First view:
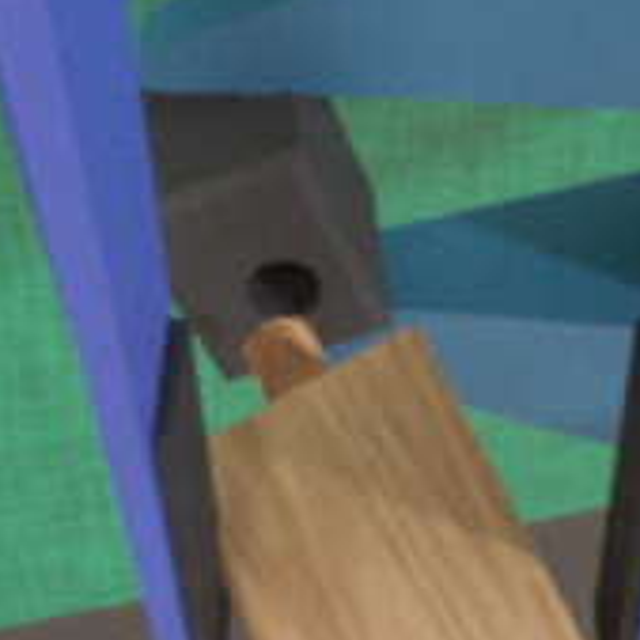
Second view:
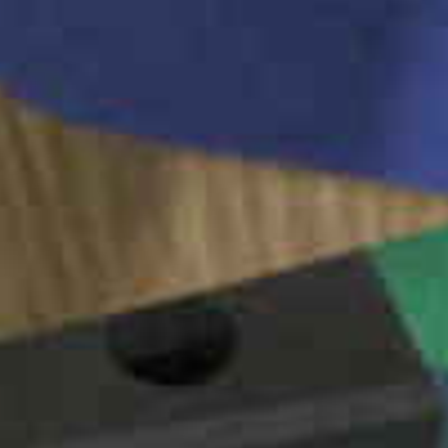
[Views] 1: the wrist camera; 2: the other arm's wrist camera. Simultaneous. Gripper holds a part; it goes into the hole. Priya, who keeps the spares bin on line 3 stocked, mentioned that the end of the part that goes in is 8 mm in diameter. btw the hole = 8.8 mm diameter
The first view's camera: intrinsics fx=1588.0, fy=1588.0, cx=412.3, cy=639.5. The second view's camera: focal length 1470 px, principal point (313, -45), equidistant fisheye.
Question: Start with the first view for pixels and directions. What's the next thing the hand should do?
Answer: Tilt the part's rear end 17.1 deg to the left and 4.5 deg nearer to the camera, pivoting on its tip. Shift the part 1.2 mm to the right and 0.6 mm further from the camera. Then guide it straight in.
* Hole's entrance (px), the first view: (283, 290)
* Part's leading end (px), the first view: (277, 342)
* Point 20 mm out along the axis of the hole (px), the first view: (294, 420)
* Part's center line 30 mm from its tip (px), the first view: (381, 552)
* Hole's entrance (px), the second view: (172, 337)
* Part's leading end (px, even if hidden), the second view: (186, 229)
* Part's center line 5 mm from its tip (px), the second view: (179, 186)
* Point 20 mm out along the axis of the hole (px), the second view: (179, 97)
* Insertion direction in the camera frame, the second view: [-0.08, 0.85, 0.52]
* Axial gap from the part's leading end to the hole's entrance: 8.8 mm
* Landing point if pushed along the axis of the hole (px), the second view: (182, 325)
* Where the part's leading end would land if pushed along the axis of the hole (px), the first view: (272, 287)
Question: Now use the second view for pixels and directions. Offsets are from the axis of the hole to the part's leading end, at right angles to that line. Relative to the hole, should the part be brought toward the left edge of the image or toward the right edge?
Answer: It should be brought toward the left edge.
